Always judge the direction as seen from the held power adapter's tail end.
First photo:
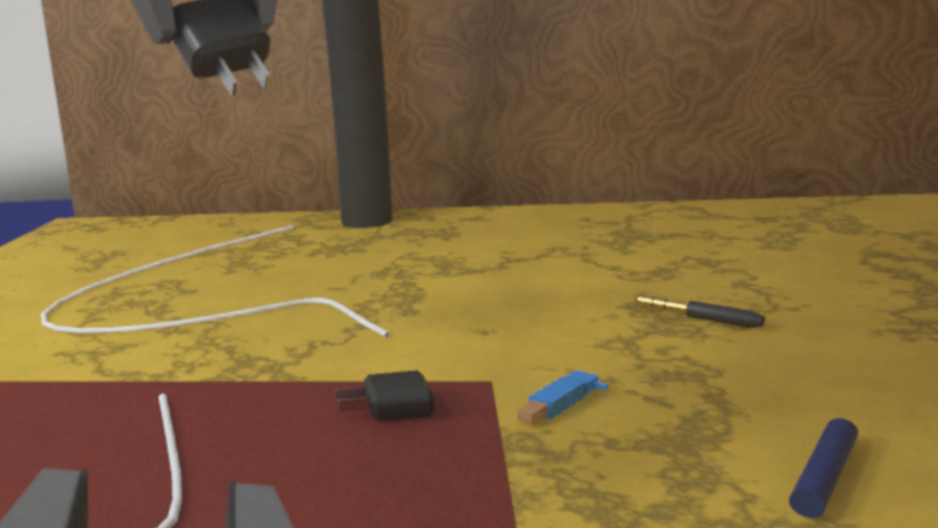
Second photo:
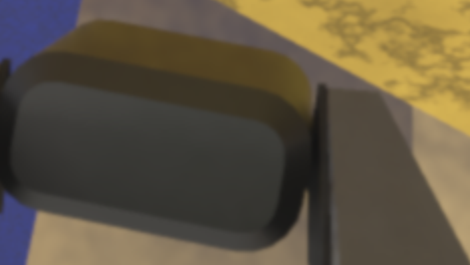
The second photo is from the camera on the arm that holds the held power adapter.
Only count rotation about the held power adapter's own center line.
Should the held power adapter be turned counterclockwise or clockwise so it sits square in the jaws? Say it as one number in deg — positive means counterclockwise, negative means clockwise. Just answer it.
6

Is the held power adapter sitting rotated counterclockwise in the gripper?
No
